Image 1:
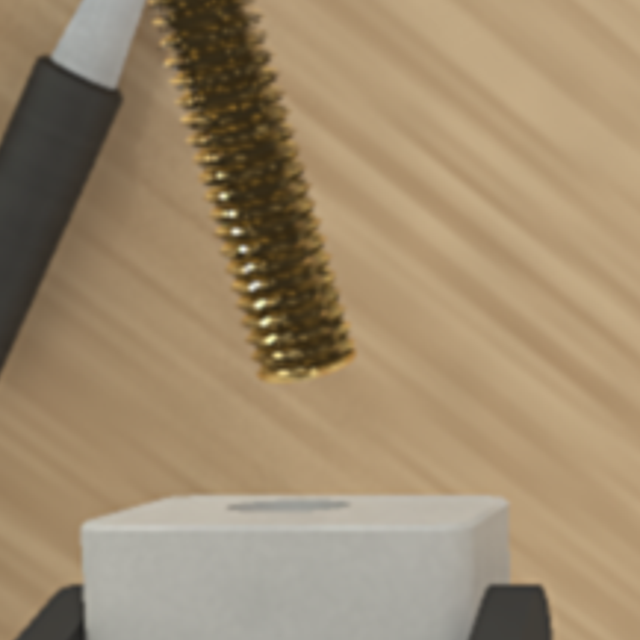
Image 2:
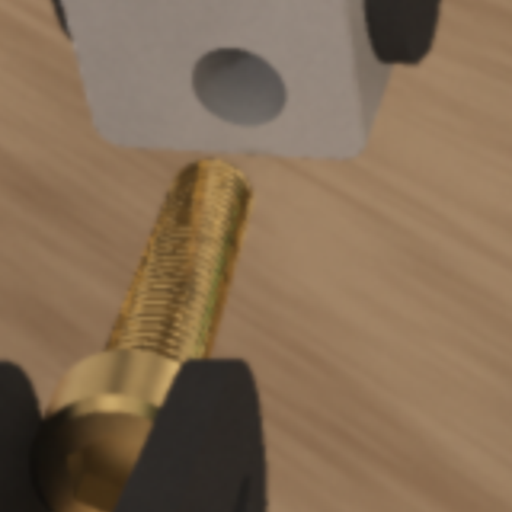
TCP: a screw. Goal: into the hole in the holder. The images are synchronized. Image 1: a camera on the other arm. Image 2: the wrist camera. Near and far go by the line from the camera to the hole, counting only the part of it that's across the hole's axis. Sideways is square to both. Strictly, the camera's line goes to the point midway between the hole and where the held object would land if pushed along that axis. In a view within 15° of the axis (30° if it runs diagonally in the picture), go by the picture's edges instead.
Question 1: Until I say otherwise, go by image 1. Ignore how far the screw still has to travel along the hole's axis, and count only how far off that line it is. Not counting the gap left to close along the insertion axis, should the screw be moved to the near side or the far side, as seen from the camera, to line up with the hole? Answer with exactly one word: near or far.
near
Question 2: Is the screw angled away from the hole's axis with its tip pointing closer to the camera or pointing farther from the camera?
farther
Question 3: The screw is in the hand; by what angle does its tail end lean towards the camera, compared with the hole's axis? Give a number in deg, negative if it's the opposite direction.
+13
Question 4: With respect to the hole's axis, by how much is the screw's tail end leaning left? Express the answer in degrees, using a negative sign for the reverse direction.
+14
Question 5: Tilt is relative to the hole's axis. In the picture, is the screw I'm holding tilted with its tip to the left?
No
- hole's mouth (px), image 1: [289, 505]
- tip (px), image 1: [308, 367]
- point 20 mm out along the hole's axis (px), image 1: [279, 234]
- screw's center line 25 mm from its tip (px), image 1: [212, 35]
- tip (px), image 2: [212, 196]
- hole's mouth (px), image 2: [238, 87]
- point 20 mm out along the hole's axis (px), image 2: [178, 225]
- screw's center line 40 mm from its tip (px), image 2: [136, 416]
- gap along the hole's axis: 10.2 mm
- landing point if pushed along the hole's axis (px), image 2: [241, 128]
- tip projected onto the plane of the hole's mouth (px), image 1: [313, 499]
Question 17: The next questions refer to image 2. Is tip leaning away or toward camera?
away
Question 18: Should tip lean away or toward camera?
toward
